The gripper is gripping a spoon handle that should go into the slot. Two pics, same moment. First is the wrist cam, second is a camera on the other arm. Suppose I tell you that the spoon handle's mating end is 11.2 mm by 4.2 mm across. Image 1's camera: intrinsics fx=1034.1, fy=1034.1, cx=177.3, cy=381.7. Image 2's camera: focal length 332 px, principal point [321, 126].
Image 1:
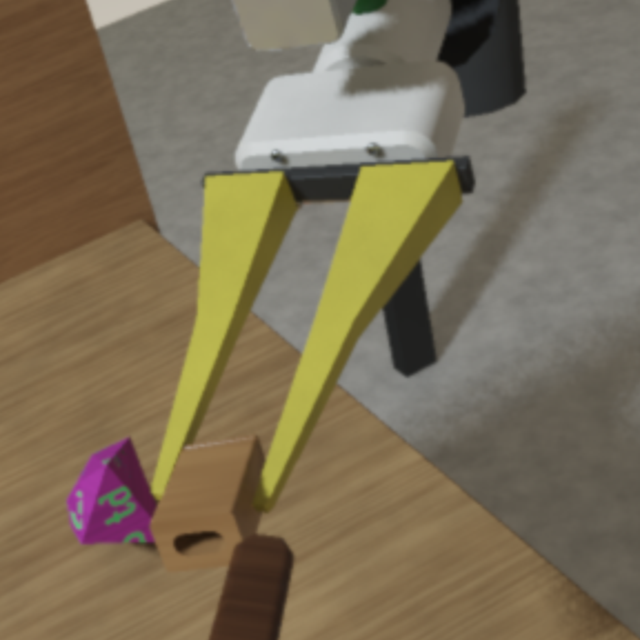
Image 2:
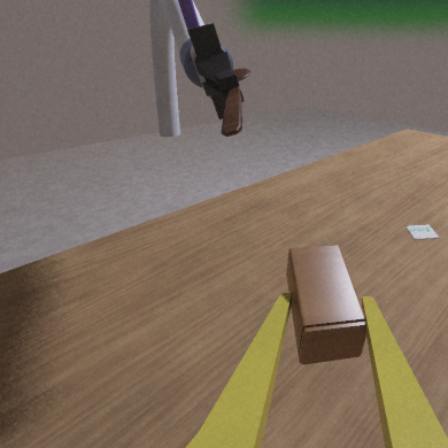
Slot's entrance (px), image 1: [199, 543]
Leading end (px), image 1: [267, 540]
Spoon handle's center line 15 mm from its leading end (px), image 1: [254, 594]
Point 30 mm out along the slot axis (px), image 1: [171, 621]
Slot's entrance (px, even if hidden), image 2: [313, 260]
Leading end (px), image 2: [231, 133]
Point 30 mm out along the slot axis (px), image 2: [302, 218]
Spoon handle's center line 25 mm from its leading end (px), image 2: [232, 117]
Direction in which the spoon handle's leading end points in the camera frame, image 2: [0.22, 0.37, -0.90]
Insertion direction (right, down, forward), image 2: [0.21, 0.39, -0.90]
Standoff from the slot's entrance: 5.5 cm
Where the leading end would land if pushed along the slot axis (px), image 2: [226, 192]
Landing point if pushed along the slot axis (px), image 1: [304, 396]
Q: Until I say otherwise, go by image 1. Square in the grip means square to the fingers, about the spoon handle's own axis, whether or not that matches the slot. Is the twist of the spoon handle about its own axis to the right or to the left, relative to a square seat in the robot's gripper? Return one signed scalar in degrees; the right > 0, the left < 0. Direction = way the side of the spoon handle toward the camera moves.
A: 0
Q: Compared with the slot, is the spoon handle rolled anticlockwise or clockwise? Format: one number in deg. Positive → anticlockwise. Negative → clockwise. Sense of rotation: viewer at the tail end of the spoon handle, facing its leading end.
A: -18
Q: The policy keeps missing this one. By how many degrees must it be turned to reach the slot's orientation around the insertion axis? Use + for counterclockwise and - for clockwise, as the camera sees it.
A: 18°
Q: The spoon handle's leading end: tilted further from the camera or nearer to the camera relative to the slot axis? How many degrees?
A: 1° nearer
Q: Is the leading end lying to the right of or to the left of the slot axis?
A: Right
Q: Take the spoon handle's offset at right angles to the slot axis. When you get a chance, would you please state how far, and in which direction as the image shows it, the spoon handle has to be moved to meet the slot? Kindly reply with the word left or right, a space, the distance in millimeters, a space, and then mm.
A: left 14 mm
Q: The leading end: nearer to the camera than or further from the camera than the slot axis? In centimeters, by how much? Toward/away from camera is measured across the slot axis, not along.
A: 5.1 cm nearer
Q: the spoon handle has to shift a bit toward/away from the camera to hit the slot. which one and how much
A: away, 51 mm
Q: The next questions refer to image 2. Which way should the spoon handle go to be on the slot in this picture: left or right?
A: right
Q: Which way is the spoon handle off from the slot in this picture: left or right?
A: left
